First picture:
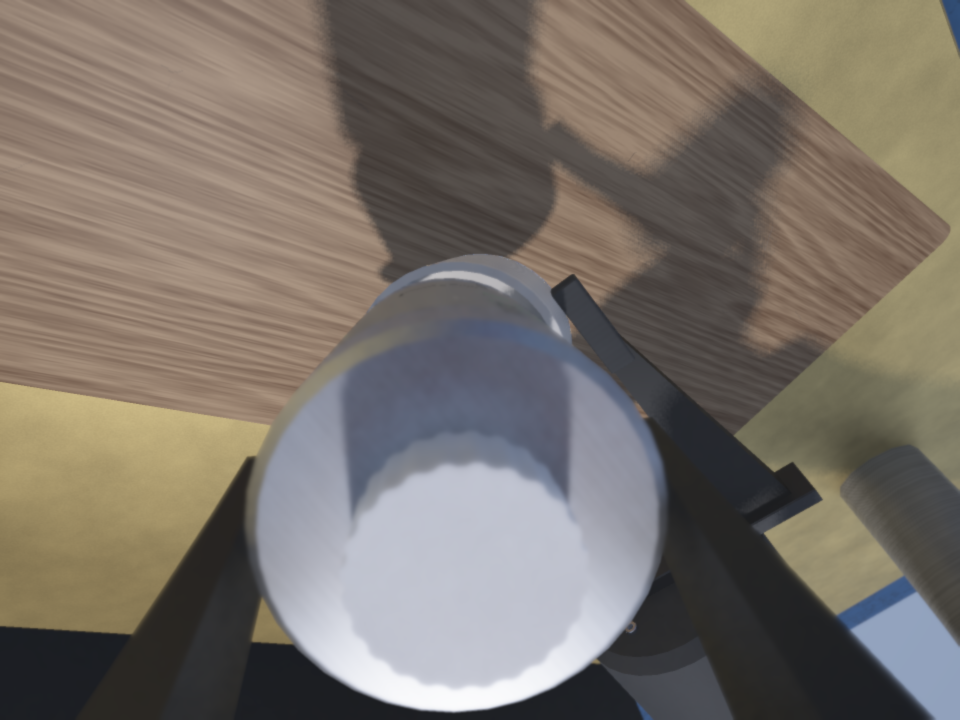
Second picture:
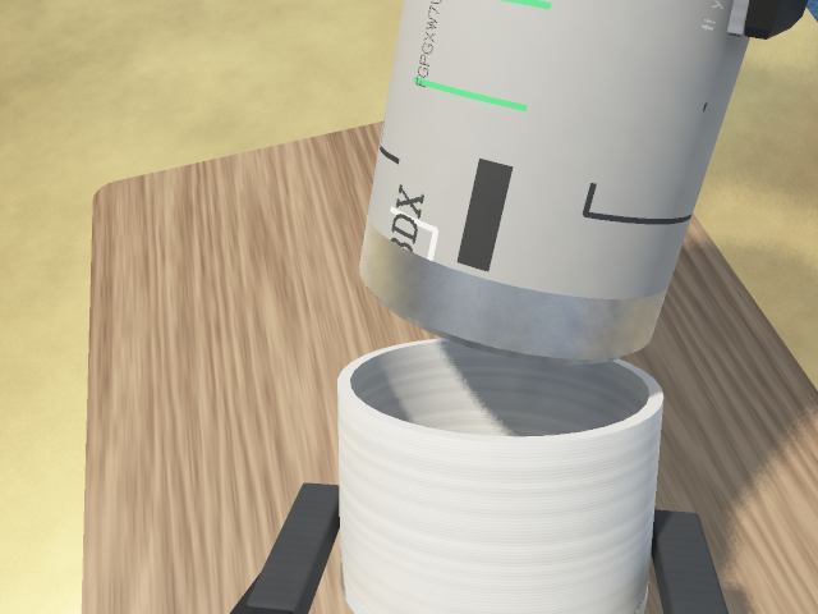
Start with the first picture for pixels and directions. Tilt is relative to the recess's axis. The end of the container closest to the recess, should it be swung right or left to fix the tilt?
It should be swung right.

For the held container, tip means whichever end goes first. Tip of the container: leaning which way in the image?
Left

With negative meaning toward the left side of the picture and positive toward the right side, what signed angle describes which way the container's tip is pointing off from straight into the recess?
-13°

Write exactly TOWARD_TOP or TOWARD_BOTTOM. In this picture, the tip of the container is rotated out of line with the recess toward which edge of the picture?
TOWARD_BOTTOM

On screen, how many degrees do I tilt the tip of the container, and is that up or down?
2°, up

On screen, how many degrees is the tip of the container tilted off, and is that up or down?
2°, down
